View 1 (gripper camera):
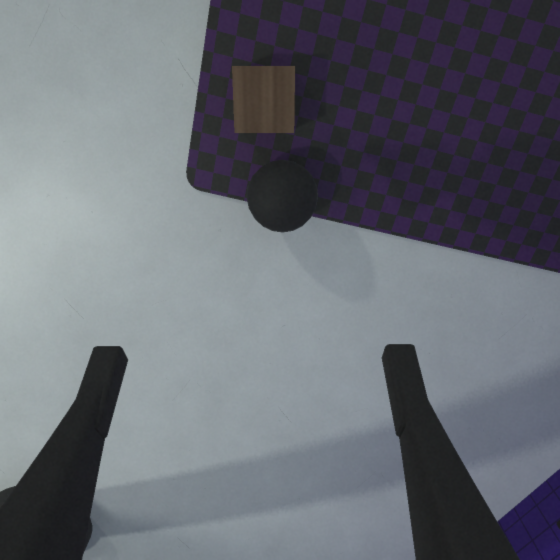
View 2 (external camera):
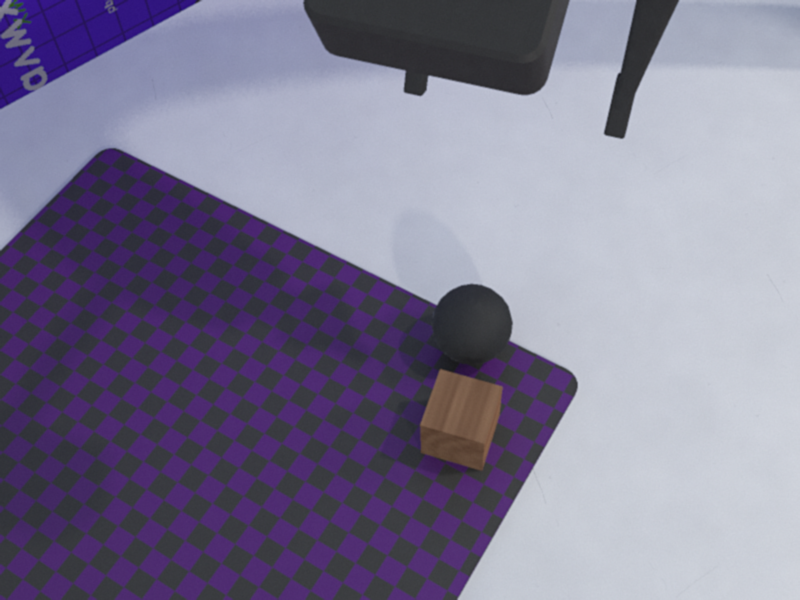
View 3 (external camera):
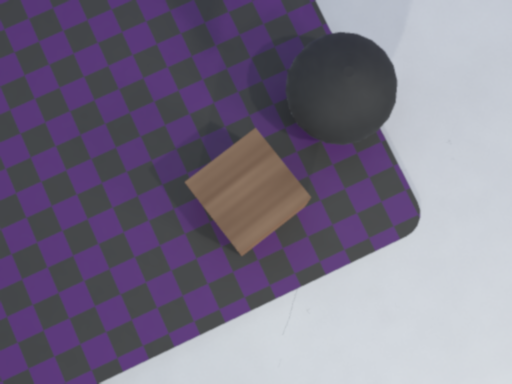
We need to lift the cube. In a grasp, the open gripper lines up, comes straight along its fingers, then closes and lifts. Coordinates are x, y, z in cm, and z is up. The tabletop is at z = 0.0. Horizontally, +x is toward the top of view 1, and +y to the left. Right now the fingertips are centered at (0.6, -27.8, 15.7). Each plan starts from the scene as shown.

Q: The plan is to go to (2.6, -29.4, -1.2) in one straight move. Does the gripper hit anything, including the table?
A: Yes.

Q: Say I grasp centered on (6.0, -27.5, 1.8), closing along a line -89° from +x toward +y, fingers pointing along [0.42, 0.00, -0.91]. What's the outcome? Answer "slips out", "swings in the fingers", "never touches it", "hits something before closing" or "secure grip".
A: secure grip

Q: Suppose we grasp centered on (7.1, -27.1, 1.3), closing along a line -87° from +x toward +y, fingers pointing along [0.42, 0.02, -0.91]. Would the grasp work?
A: Yes.

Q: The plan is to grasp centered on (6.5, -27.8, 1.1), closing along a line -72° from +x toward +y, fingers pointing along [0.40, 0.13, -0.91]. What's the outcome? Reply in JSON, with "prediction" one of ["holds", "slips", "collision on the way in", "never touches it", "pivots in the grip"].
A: {"prediction": "holds"}

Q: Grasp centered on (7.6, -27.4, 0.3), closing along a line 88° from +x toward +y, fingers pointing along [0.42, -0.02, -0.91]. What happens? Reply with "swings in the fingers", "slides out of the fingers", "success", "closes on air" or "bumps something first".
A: success

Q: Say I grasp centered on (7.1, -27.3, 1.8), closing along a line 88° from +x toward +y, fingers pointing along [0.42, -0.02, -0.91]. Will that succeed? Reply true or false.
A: true

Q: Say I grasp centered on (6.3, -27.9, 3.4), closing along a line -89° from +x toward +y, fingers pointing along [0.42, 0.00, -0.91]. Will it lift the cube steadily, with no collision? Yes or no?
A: No

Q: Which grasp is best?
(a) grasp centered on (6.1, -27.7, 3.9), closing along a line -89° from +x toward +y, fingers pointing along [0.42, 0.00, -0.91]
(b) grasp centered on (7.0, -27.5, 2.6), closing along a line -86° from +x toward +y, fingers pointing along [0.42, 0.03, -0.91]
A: (b)
